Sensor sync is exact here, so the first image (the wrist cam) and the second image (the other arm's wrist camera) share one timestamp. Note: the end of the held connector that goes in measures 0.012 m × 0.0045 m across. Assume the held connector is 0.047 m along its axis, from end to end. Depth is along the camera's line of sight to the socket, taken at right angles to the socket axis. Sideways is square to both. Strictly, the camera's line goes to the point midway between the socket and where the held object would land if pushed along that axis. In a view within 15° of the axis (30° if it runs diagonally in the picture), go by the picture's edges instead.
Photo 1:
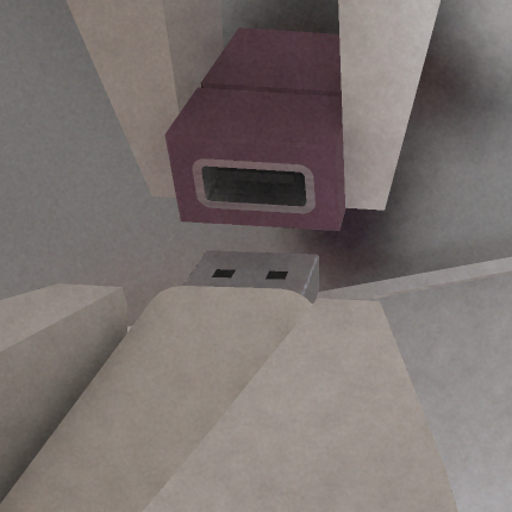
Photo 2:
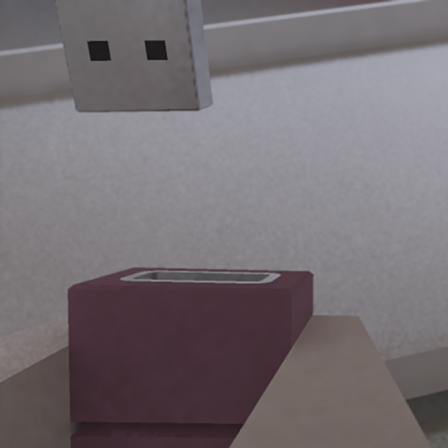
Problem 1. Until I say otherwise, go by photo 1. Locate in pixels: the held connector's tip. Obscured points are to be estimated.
[263, 270]
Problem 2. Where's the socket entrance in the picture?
[254, 186]
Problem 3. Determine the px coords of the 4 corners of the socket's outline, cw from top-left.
[200, 165], [304, 172], [307, 206], [206, 200]
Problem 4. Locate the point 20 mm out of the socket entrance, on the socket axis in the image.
[206, 291]
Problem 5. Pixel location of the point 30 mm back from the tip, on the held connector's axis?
[175, 444]
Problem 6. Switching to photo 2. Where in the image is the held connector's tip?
[147, 109]
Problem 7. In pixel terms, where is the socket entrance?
[203, 277]
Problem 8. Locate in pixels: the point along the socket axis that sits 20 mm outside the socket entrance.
[203, 81]
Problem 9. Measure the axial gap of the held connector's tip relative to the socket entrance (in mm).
17 mm
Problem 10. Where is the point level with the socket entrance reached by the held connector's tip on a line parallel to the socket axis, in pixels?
[148, 277]
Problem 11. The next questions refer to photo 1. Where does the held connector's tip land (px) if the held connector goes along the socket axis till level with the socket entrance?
[297, 183]
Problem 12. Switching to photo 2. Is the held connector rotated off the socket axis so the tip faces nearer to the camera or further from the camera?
further
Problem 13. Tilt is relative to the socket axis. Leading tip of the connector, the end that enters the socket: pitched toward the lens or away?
Away
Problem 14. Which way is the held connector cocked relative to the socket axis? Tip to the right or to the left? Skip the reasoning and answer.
right
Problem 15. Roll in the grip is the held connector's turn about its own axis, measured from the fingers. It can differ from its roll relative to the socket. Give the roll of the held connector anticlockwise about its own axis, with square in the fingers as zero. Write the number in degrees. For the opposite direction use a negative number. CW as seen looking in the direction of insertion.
0
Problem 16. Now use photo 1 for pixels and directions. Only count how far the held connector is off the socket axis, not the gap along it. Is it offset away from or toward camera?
Toward
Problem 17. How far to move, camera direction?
3 mm away from the camera.
